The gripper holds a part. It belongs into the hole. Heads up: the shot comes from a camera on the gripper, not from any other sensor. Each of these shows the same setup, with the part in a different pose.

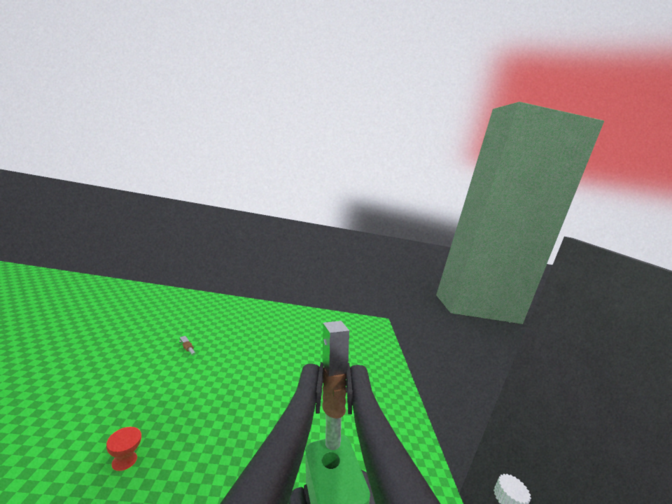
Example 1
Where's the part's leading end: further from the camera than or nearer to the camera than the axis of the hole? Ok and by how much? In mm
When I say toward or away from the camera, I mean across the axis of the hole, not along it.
3.5 mm further
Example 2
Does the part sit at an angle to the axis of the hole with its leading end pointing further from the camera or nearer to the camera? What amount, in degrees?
9 degrees nearer
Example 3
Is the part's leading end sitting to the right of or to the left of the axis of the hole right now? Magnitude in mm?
0.7 mm right
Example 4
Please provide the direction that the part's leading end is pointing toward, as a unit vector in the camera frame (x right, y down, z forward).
[-0.02, 0.99, 0.17]

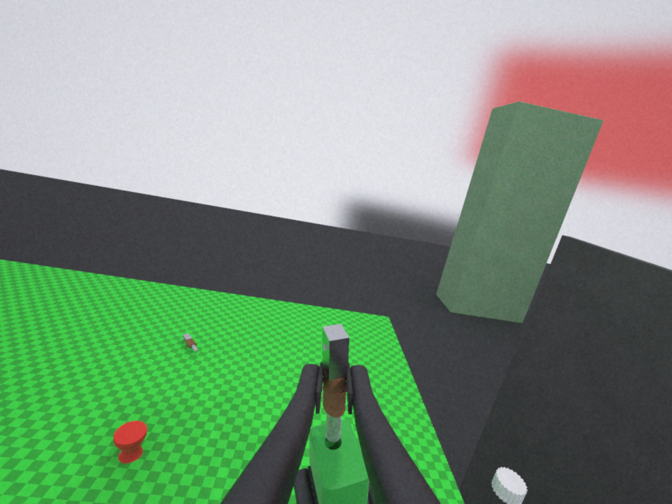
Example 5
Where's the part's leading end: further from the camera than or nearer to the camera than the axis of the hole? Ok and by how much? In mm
0.0 mm
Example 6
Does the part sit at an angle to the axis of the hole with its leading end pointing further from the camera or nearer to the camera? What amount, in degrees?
0 degrees
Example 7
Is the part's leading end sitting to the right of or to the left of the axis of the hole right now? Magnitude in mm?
0.0 mm
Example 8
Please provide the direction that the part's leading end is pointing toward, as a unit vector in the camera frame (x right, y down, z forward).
[-0.02, 0.95, 0.32]

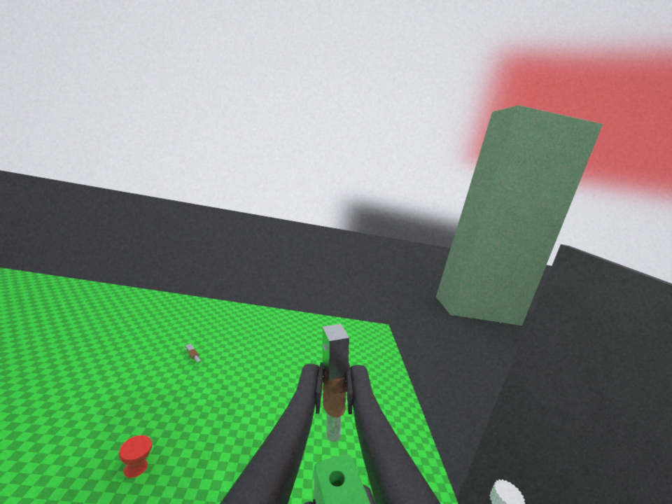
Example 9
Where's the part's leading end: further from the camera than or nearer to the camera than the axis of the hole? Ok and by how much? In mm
0.1 mm nearer
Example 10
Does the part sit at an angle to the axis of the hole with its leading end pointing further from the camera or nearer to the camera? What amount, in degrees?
0 degrees
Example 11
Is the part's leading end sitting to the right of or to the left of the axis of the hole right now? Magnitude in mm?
1.8 mm left
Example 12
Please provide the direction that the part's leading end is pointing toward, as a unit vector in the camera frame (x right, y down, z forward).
[-0.02, 0.95, 0.32]

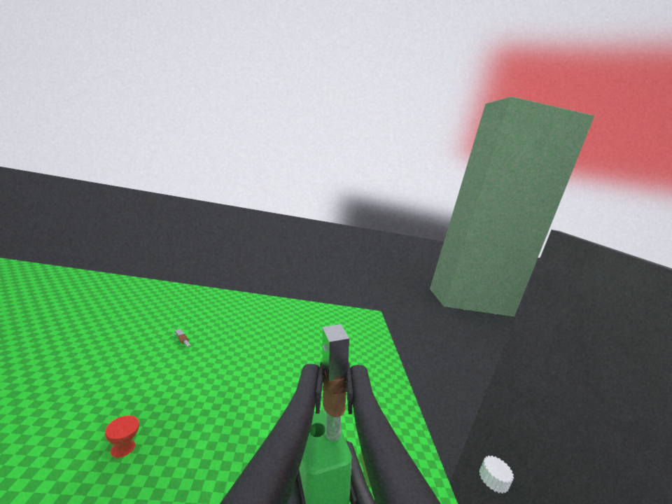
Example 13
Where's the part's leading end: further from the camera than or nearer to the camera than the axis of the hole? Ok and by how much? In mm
3.9 mm nearer
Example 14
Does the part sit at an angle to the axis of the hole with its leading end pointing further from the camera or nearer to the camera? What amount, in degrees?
0 degrees
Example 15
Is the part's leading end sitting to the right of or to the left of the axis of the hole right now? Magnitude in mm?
6.1 mm right
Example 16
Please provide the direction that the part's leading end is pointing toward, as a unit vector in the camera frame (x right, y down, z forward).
[-0.02, 0.94, 0.34]

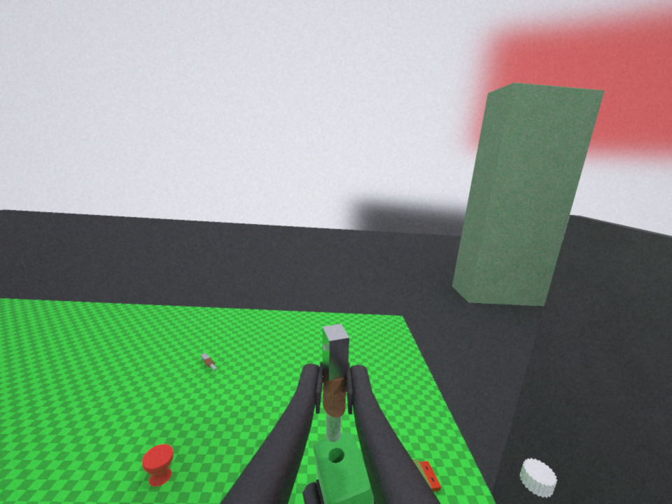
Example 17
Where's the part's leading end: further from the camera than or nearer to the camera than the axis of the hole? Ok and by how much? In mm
1.5 mm nearer
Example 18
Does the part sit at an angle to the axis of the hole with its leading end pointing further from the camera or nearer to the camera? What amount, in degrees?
1 degree further
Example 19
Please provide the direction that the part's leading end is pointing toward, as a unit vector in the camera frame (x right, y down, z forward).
[-0.02, 0.95, 0.32]

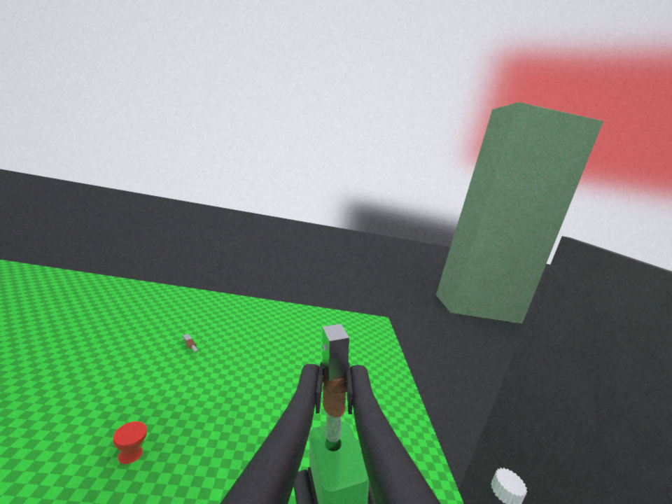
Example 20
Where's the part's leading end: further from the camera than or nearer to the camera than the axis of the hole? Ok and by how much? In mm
0.0 mm
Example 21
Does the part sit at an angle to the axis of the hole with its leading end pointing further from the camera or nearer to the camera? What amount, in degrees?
0 degrees
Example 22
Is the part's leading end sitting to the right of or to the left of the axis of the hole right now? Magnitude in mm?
0.0 mm
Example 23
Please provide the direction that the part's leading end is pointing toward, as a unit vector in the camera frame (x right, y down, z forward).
[-0.02, 0.95, 0.32]

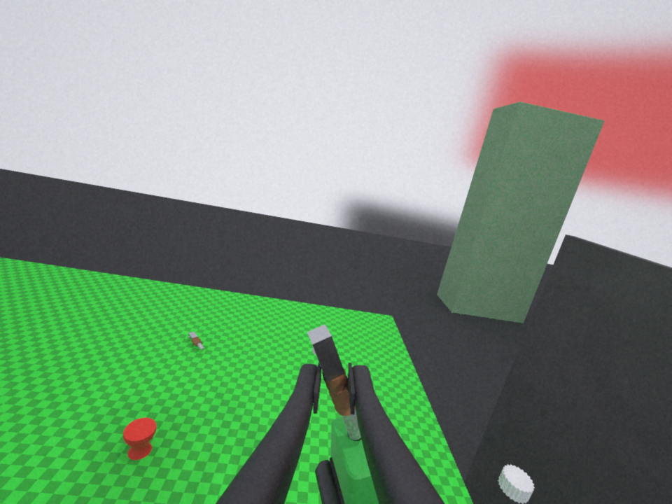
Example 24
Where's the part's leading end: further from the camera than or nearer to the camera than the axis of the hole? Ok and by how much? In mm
2.3 mm nearer
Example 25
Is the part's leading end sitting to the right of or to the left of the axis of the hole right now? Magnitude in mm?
0.2 mm right
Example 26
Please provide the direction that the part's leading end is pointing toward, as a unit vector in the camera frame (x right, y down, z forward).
[0.29, 0.91, 0.30]

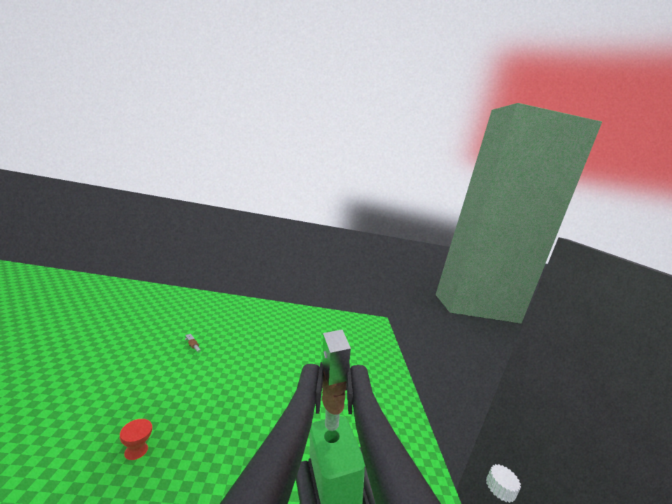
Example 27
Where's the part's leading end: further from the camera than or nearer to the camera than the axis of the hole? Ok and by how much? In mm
3.1 mm nearer
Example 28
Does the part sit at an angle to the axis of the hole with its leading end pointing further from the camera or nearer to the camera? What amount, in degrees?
11 degrees further
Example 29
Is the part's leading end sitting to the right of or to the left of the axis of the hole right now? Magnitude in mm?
0.0 mm
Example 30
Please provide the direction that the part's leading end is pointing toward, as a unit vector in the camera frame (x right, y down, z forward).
[-0.04, 0.87, 0.50]
